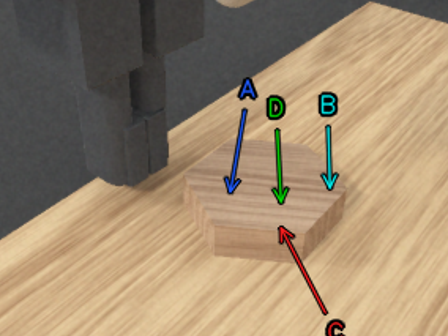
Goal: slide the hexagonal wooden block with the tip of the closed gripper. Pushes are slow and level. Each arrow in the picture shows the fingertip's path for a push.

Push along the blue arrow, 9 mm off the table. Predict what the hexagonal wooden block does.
It slides, and turns counterclockwise by about 45° (seen from above).
